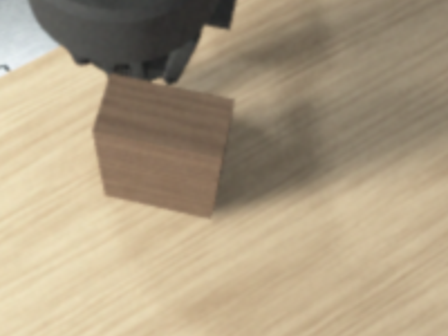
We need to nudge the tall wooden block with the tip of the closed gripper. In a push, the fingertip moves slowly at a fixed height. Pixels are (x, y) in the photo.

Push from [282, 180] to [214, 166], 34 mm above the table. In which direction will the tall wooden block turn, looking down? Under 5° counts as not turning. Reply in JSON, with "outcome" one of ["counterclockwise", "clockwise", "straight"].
{"outcome": "straight"}
